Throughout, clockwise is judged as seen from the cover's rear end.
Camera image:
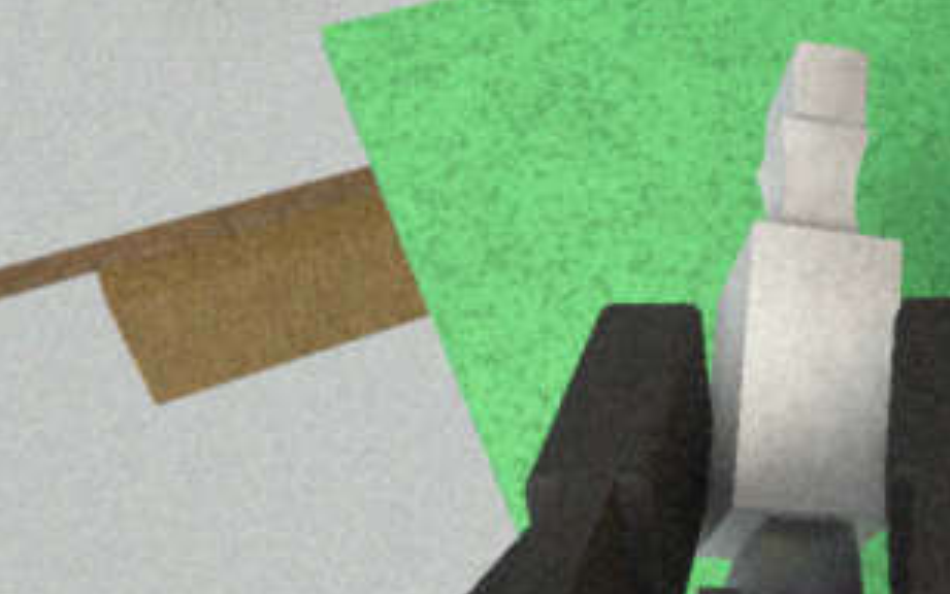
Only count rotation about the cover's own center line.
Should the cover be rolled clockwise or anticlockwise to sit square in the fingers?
anticlockwise
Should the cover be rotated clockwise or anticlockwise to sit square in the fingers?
anticlockwise
